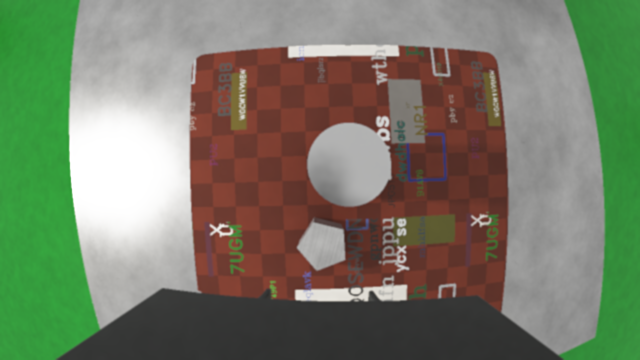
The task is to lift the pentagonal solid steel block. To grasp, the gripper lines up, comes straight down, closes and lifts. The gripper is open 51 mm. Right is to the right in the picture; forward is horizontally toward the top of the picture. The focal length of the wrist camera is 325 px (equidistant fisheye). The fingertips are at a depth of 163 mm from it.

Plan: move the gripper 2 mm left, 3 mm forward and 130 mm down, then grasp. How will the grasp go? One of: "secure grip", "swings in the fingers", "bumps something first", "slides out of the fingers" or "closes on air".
closes on air

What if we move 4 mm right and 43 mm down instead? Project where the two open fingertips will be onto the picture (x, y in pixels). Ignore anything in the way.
(286, 274) and (364, 275)

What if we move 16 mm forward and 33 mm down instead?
(278, 254) and (361, 256)

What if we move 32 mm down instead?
(279, 278) and (361, 280)

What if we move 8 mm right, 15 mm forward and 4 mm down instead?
(287, 268) and (383, 269)

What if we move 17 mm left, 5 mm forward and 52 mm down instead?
(257, 262) and (332, 264)

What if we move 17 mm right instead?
(303, 297) and (399, 297)

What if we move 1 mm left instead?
(270, 296) and (366, 298)

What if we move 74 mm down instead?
(286, 262) and (354, 263)
